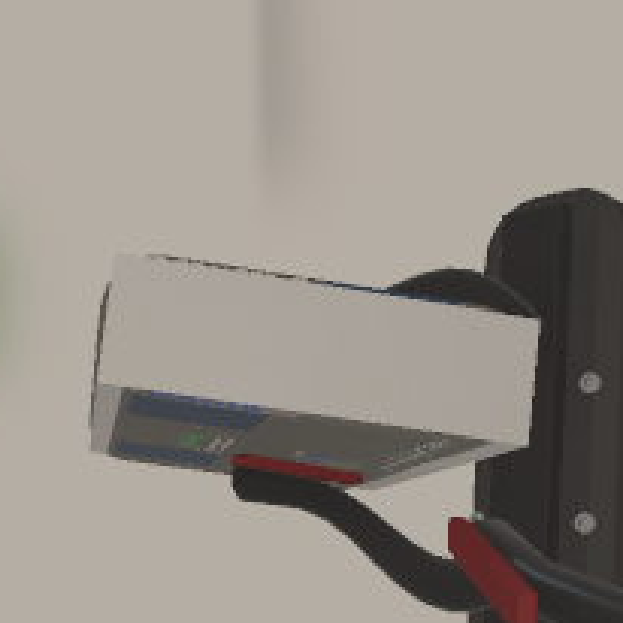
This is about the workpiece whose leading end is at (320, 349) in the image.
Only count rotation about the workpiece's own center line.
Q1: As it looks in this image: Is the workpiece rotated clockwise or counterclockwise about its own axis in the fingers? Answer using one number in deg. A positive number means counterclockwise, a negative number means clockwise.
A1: -3
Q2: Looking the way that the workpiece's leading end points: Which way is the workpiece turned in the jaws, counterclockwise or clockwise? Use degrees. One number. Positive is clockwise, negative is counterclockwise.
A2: -3
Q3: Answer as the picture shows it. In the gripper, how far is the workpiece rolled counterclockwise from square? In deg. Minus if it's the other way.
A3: -3
